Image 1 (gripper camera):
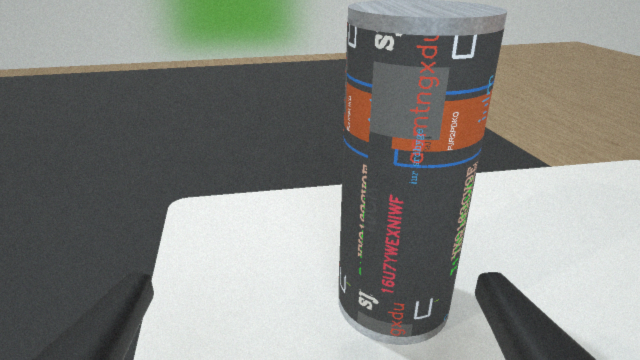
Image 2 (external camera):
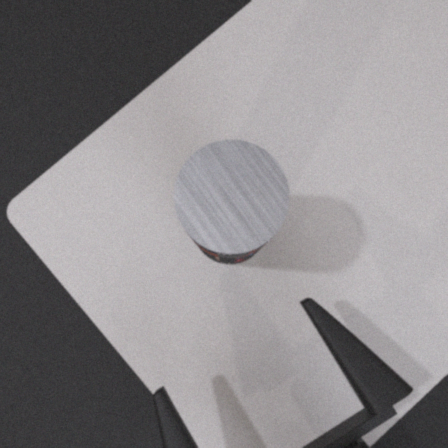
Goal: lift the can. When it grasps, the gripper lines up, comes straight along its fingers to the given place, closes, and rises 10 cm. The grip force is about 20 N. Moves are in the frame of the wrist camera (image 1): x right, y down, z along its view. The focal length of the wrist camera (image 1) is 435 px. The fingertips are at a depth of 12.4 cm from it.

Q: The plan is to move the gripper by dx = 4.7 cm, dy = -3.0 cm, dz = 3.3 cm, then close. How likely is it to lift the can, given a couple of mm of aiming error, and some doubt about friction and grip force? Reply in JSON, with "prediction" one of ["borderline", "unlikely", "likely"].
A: {"prediction": "unlikely"}
